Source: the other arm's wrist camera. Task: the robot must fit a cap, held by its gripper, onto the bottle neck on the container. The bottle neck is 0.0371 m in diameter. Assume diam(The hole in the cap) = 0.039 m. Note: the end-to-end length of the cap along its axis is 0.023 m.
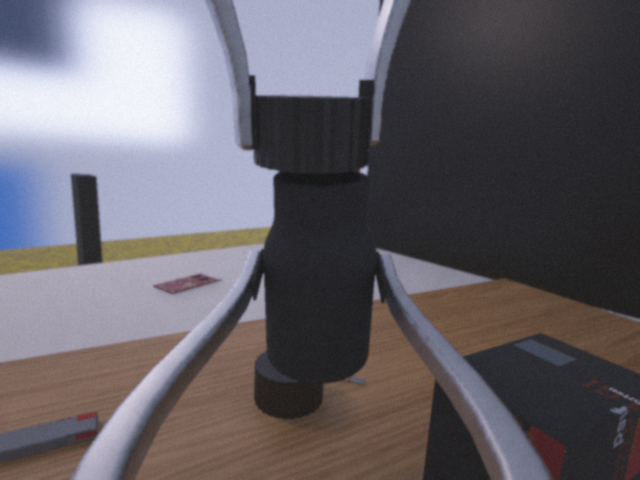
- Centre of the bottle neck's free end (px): (321, 175)
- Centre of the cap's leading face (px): (311, 162)
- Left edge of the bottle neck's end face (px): (275, 174)
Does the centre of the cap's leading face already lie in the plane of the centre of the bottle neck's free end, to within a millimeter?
No
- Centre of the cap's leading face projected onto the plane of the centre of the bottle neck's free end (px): (310, 175)
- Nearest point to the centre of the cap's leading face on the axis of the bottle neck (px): (322, 162)
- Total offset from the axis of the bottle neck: 4.2 mm
